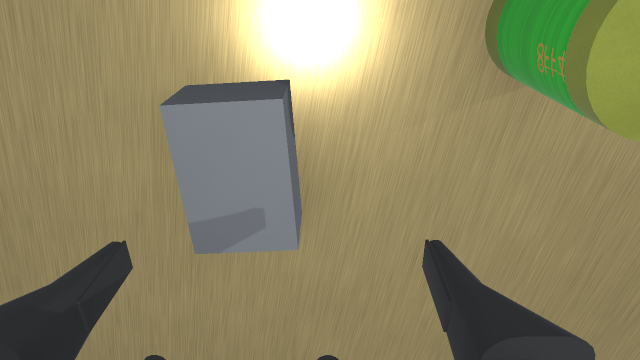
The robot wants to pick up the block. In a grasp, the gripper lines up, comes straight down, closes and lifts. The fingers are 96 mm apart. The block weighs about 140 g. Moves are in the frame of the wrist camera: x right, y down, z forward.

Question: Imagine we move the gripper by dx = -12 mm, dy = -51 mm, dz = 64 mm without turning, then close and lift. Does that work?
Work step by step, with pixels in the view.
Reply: Open fingertips: (166, 124) and (364, 122)
Their height above the table: 19 mm
Way in: clear.
The fingers overlap it by 18 mm from their tips.
Width at the pads: 53 mm
Once gripped, the pads press on it about 5° from head-on.
Weight: about 140 g
Center of mass: (241, 167), 24 mm horizontally from the middle of where it's gripped
The pads can hold that.
Answer: Yes.

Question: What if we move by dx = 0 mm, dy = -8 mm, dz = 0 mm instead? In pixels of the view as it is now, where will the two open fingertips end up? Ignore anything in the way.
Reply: (129, 230) and (423, 228)

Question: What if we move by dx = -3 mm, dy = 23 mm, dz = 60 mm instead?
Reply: (182, 279) and (384, 278)
